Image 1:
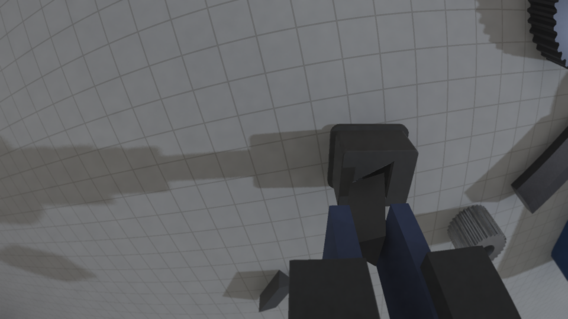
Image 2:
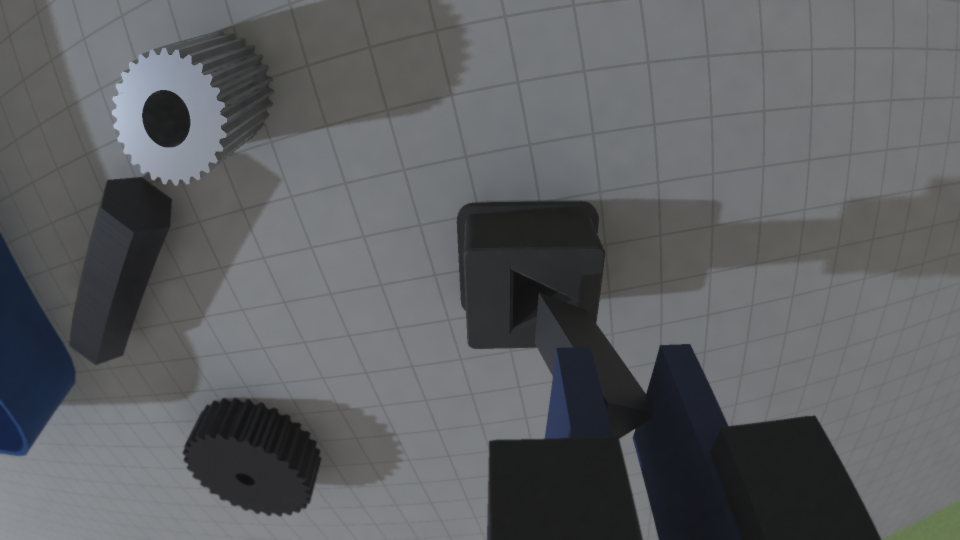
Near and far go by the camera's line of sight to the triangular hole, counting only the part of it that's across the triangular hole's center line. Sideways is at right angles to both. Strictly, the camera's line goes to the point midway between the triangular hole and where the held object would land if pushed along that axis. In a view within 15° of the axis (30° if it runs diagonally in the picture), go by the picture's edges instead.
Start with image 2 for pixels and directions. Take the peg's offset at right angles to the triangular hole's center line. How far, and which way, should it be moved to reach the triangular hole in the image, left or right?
4 mm left

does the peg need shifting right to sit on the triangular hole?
no

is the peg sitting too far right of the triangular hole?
yes

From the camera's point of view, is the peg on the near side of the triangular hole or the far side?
The far side.

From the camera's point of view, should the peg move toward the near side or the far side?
Toward the near side.

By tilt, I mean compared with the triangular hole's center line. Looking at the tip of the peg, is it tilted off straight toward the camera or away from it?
Toward

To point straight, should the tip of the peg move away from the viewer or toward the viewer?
away

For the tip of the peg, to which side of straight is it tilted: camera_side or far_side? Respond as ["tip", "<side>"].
["tip", "camera_side"]

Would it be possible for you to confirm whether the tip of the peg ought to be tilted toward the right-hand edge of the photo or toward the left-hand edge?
It ought to be tilted toward the right-hand edge.

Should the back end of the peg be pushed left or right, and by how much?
Left, 14°
